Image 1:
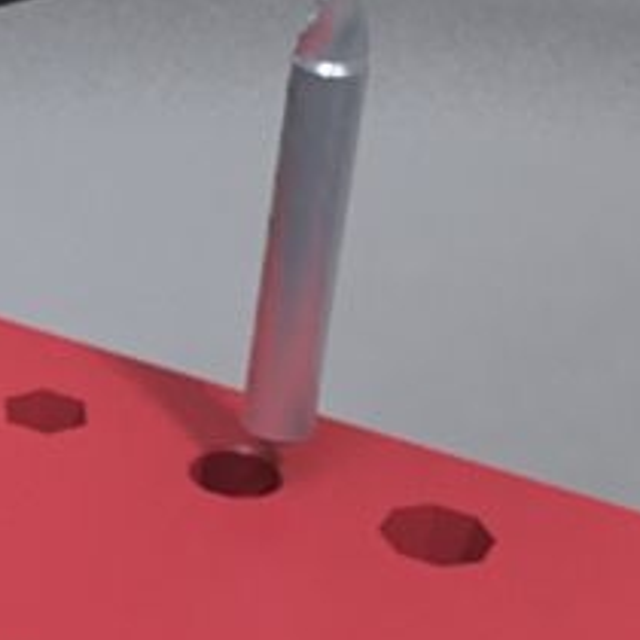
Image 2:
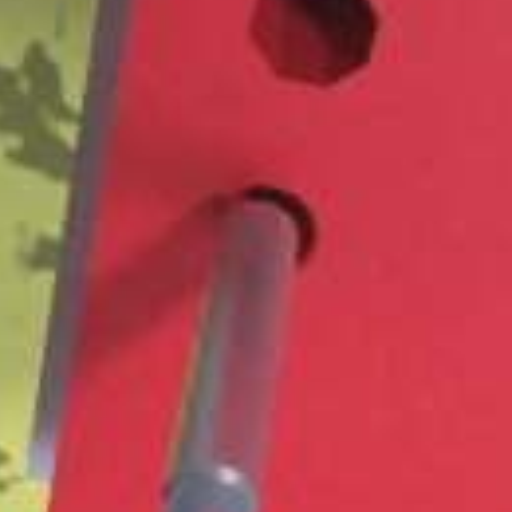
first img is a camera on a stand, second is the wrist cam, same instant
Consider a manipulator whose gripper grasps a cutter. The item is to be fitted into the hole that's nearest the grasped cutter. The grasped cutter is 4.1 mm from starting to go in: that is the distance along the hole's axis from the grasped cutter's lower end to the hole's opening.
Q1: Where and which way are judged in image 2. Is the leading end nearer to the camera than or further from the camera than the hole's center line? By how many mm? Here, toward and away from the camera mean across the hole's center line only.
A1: Nearer, 2.6 mm

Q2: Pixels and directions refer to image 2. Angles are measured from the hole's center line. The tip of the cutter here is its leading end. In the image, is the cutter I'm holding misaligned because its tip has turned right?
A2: Yes

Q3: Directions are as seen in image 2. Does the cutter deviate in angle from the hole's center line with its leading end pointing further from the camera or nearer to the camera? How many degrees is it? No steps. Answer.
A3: Further, 1 degree
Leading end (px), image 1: [276, 430]
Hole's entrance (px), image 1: [235, 471]
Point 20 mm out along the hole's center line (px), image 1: [264, 237]
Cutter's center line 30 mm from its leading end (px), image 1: [330, 61]
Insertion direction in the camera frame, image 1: [-0.08, 0.90, 0.42]
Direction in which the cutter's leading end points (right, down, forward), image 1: [-0.11, 0.91, 0.39]
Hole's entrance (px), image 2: [264, 233]
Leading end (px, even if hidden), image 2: [258, 232]
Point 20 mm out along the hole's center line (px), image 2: [246, 399]
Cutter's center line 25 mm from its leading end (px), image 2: [219, 449]
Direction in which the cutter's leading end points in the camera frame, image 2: [0.03, -0.68, 0.74]
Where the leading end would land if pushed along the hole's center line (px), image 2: [262, 201]
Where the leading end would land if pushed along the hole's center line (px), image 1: [270, 477]
